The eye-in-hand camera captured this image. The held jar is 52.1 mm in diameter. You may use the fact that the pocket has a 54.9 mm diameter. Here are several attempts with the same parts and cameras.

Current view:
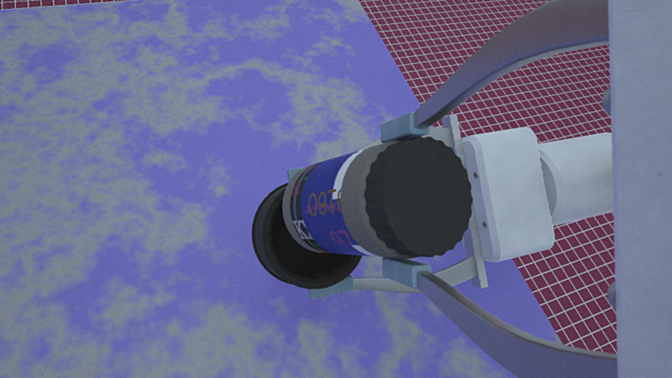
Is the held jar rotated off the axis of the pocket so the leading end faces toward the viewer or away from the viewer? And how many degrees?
11° toward

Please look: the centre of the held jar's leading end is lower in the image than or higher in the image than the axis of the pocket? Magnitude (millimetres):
15.3 mm higher

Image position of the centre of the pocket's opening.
(317, 233)

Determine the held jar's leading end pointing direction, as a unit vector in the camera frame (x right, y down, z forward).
[-0.51, 0.09, 0.86]

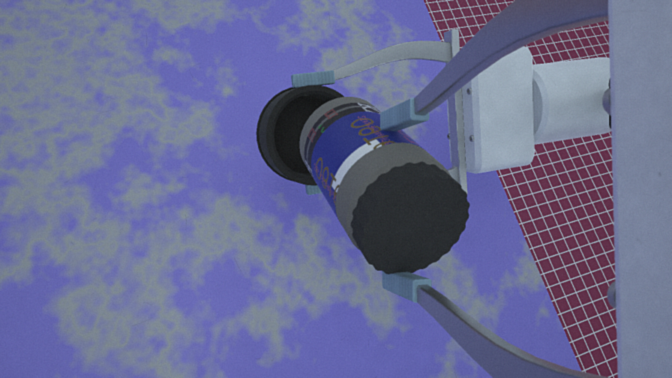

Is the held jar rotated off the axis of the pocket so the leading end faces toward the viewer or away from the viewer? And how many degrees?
4° toward

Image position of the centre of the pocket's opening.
(315, 136)

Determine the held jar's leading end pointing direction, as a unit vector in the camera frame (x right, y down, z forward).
[-0.32, -0.50, 0.80]

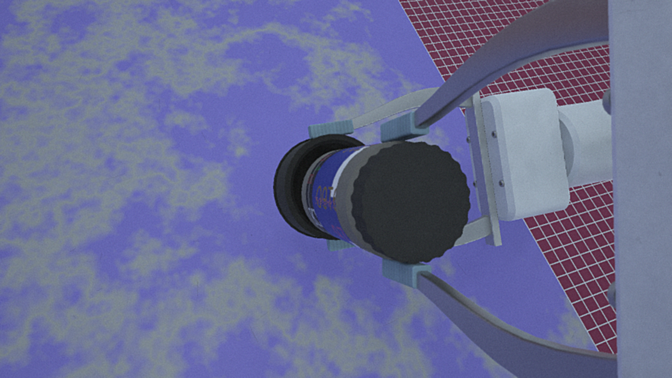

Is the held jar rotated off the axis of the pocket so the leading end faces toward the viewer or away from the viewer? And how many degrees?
0°

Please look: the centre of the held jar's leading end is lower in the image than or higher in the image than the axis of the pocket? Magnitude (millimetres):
3.9 mm lower

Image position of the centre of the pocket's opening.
(336, 186)

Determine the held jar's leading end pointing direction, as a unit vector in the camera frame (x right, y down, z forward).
[-0.31, -0.04, 0.95]
